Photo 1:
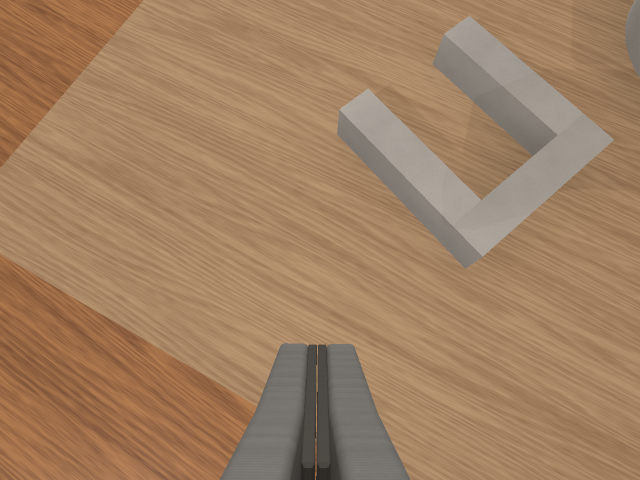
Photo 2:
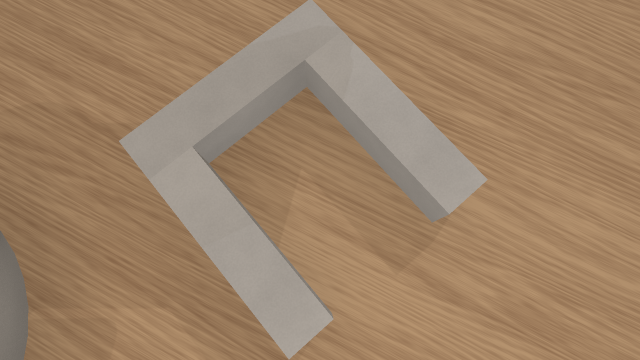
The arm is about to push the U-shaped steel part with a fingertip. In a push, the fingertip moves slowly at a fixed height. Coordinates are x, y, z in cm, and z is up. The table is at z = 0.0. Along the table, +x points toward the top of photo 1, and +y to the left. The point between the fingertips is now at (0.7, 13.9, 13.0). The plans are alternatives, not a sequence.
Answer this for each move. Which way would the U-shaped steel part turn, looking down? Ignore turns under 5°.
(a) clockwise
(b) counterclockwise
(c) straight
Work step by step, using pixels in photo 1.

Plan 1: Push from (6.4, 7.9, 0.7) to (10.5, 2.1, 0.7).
Center of mass: (479, 148)
Path: (426, 266) to (518, 198)
Looking along the push, its line passes 3.7 cm right of the center of mass.
Pushing on the right turns it counterclockwise.
Answer: b

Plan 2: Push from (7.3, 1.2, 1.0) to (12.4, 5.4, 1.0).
Center of mass: (479, 148)
Path: (546, 249) to (460, 165)
Looking along the push, its line passes 1.5 cm left of the center of mass.
Pushing on the left turns it clockwise.
Answer: a

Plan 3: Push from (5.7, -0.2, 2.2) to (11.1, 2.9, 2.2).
Center of mass: (479, 148)
Path: (590, 271) to (516, 178)
Looking along the push, its line passes 0.1 cm right of the center of mass.
That leaves almost no lever to turn it.
Answer: c

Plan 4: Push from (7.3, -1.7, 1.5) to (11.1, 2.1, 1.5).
Center of mass: (479, 148)
Path: (603, 247) to (523, 182)
Looking along the push, its line passes 0.1 cm left of the center of mass.
That leaves almost no lever to turn it.
Answer: c

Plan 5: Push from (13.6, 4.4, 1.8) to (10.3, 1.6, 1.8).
Center of mass: (479, 148)
Path: (481, 140) to (537, 194)
Looking along the push, its line passes 0.1 cm left of the center of mass.
That leaves almost no lever to turn it.
Answer: c
